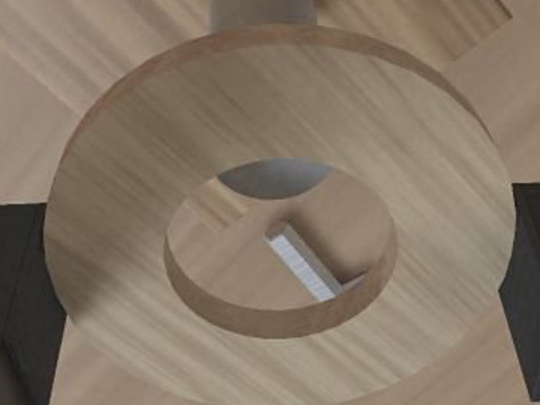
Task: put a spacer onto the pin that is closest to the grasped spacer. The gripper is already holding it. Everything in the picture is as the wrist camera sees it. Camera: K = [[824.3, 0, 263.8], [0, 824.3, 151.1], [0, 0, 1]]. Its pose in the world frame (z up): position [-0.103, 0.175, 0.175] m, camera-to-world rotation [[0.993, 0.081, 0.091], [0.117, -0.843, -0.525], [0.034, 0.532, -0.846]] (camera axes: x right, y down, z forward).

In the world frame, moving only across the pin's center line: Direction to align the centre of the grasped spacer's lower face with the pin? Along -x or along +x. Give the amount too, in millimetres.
0.9 mm -x
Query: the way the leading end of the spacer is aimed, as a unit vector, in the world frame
[0.00, 0.02, -1.00]
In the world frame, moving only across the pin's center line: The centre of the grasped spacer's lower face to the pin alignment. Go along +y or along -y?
+y
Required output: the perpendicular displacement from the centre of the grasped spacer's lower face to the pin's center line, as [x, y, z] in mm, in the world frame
[-0.9, 4.9, 0.0]
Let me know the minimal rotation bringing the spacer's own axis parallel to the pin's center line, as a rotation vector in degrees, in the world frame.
[-1, 0, 0]
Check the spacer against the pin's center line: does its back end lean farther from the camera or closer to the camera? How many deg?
1 deg farther
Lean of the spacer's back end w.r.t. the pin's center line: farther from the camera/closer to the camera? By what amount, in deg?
1 deg farther
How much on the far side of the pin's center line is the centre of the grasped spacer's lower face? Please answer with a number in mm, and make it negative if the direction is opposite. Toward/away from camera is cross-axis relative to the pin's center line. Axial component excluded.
5.0
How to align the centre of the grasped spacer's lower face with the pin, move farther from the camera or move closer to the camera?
Closer
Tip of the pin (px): (272, 143)
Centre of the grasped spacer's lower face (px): (279, 228)
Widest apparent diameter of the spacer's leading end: 450 px
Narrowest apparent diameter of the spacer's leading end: 356 px
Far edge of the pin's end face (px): (277, 199)
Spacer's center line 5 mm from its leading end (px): (280, 252)
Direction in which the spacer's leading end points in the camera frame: [-0.04, -0.55, 0.83]
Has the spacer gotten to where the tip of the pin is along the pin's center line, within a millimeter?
No
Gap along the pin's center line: 13.9 mm
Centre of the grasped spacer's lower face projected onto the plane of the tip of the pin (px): (274, 171)
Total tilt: 1 deg
